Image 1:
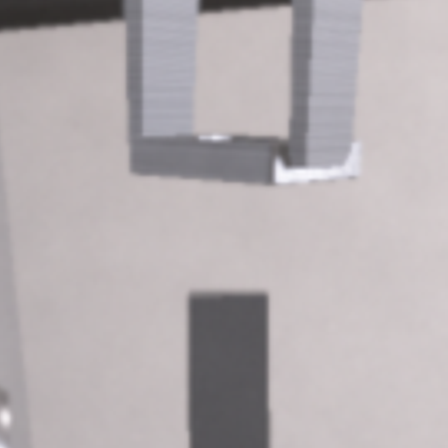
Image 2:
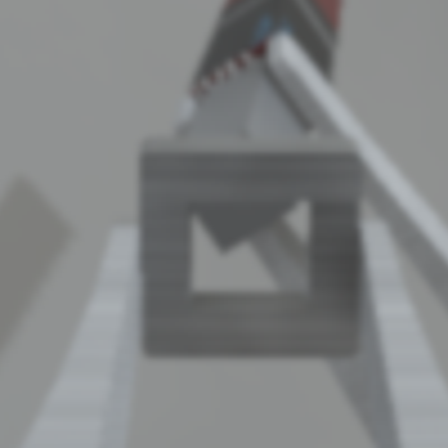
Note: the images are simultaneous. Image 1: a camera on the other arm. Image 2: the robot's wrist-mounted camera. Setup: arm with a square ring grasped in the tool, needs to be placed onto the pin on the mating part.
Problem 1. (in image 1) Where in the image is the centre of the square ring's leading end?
(246, 176)

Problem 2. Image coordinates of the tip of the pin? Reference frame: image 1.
(228, 292)

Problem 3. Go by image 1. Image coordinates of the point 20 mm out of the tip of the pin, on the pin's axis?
(226, 120)

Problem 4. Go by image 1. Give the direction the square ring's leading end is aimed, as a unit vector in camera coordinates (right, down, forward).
[-0.03, 0.99, 0.15]

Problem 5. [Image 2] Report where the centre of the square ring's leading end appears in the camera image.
(250, 238)

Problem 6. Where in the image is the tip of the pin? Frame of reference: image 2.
(234, 193)

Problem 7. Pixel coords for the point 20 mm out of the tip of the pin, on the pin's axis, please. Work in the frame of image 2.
(215, 264)

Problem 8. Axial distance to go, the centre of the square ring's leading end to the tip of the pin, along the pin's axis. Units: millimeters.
14 mm

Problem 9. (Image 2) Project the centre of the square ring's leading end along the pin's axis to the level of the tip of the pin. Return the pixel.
(260, 192)

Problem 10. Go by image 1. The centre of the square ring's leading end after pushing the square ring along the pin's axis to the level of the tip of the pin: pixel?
(247, 293)

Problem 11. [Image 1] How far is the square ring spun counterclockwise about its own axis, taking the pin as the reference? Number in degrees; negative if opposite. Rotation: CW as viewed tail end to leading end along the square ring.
-35

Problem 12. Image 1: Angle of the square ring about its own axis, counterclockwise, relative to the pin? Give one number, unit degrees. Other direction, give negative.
-35

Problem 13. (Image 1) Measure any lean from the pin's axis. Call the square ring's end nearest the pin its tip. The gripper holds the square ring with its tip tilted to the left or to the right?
The tip is tilted to the left.

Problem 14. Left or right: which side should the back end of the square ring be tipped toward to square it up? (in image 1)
Left

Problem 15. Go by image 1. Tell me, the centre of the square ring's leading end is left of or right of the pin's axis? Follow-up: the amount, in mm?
2 mm right

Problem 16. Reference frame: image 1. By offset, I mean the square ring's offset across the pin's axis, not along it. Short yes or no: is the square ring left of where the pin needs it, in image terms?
No

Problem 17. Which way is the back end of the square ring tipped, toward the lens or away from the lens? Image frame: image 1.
Toward the lens

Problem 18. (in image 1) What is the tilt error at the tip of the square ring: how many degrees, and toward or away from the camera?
5° away from the camera

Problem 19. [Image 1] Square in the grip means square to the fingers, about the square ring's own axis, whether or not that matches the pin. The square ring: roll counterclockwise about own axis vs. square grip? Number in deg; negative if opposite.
0
